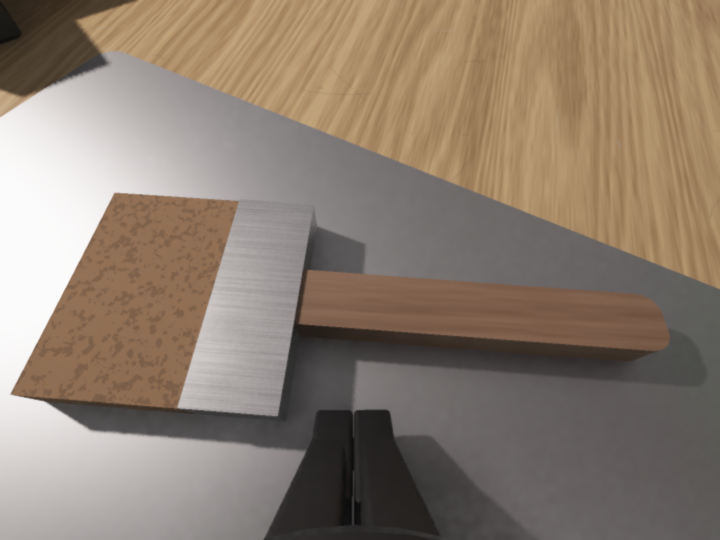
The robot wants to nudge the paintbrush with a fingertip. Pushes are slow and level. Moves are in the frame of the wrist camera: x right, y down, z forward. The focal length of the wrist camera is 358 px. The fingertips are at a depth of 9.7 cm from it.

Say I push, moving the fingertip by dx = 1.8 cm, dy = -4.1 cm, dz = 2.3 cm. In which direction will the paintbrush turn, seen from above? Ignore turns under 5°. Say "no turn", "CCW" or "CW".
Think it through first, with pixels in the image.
The push goes from (353, 423) to (408, 271).
In the image, it goes mostly up.
The center of mass is at (284, 301).
The push's line passes right of the center of mass.
Pushing up, right of the center of mass, turns it counterclockwise.
Answer: CCW

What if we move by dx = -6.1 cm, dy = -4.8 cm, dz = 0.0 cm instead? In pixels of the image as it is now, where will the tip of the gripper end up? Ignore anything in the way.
(130, 245)
